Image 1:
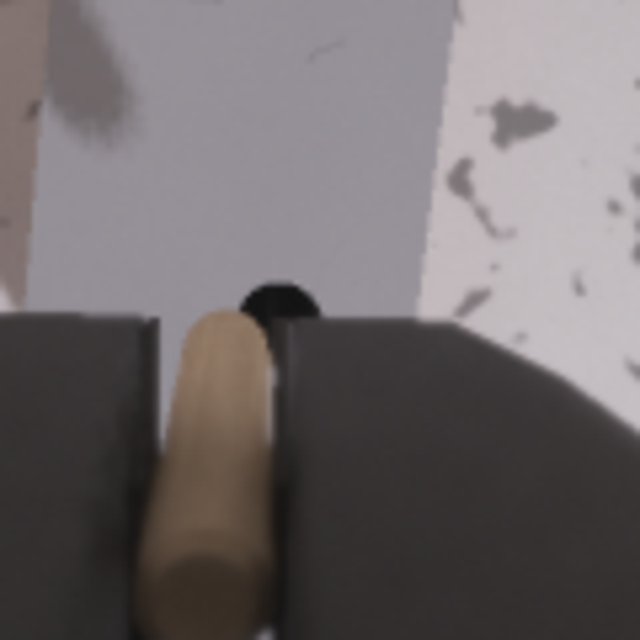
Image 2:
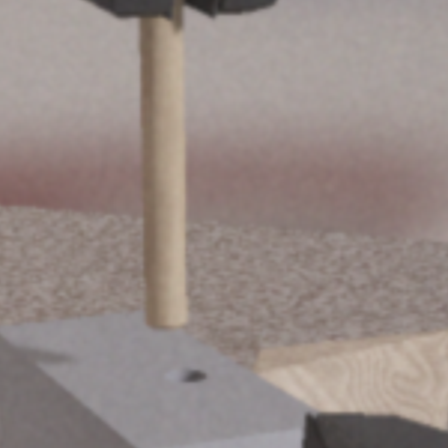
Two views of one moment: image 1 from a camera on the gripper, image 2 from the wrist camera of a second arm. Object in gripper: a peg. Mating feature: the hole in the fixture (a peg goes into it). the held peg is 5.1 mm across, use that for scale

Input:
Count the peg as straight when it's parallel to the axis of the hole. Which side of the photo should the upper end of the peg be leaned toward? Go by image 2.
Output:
The right.
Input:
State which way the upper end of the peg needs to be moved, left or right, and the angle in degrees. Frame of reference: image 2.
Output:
Right, 2.1 degrees
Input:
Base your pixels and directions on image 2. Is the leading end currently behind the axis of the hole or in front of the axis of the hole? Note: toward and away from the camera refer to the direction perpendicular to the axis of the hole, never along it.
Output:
in front
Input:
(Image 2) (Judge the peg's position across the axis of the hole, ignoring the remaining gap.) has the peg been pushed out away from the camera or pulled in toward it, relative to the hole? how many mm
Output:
pulled in toward the camera, 1.8 mm
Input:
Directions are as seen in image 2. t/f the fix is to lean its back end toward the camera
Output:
true
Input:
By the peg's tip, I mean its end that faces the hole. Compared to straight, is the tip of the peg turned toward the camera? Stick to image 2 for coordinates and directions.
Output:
Yes
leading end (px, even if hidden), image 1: (225, 349)
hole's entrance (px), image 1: (279, 324)
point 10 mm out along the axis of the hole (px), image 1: (279, 359)
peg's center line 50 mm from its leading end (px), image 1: (210, 523)
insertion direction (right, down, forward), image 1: [0.01, -0.25, 0.97]
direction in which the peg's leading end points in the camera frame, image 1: [0.01, -0.18, 0.98]
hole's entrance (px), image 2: (185, 375)
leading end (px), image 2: (165, 327)
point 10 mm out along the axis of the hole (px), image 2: (188, 298)
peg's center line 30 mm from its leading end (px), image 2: (161, 73)
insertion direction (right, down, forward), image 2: [0.02, 0.93, 0.38]
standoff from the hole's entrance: 6.8 mm
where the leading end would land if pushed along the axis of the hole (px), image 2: (164, 379)
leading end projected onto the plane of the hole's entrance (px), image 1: (227, 326)
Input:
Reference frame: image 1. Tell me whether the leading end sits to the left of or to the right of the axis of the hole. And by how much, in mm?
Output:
left, 3.2 mm
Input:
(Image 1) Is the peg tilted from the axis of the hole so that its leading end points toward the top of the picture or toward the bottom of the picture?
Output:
down
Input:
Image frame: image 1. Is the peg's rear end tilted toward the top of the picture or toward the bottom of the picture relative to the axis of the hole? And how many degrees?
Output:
up, 4.3 degrees
